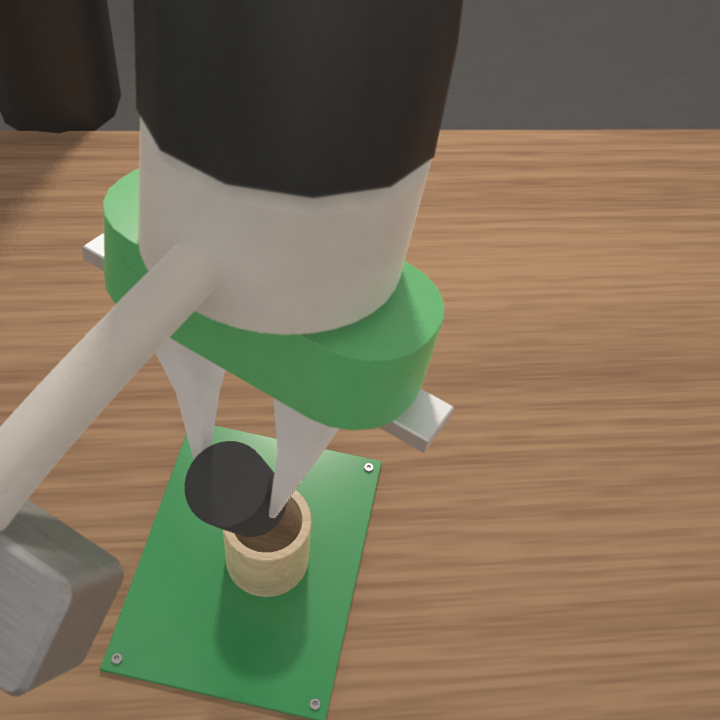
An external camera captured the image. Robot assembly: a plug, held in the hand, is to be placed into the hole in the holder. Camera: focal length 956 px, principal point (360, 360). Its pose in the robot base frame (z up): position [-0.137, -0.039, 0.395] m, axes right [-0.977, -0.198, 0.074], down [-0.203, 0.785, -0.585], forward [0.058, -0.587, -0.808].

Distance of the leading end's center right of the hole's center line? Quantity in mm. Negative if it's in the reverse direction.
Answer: -5.3

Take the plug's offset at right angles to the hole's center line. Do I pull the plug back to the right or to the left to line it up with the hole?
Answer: right

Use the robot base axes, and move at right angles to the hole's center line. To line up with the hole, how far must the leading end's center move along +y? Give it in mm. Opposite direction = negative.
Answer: -8.2

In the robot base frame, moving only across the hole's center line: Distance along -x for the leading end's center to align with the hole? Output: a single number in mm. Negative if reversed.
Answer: +3.1

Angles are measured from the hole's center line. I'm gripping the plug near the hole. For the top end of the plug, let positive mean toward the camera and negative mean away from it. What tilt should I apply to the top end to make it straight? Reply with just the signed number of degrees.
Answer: -15

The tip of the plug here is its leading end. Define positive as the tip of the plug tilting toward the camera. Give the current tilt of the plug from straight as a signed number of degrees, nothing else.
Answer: -15

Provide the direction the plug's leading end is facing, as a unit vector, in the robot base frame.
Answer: [-0.19, -0.31, -0.93]

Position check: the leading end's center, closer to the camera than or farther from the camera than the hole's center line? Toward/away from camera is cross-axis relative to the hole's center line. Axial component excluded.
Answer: Closer

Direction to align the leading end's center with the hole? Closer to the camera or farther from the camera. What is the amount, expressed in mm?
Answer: Farther, 7.0 mm

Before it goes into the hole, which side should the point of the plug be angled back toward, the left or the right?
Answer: It should be angled back toward the left.

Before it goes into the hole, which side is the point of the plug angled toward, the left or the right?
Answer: It's angled toward the right.

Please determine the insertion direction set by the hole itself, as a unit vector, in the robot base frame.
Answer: [0.00, 0.00, -1.00]
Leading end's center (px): (253, 502)
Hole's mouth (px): (267, 519)
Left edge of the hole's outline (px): (231, 521)
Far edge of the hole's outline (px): (266, 488)
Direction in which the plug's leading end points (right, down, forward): [0.18, 0.34, 0.92]
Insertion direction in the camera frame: [-0.07, 0.59, 0.81]

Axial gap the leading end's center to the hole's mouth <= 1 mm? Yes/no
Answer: No
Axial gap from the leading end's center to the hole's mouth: 29.0 mm
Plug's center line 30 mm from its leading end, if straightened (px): (251, 463)
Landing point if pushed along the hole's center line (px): (254, 536)
